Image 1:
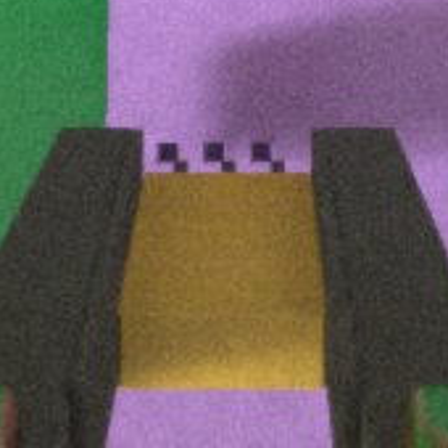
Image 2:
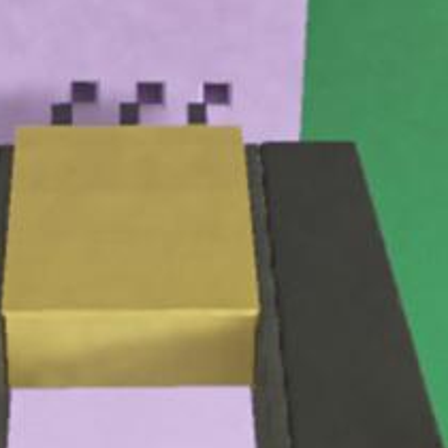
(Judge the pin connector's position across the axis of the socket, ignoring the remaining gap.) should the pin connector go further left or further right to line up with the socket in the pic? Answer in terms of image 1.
further left
